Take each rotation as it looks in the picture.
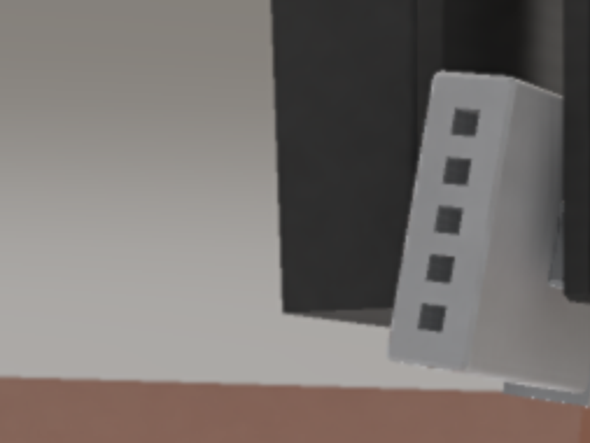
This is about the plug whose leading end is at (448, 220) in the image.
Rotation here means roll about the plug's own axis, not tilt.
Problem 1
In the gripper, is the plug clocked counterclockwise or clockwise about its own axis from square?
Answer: clockwise
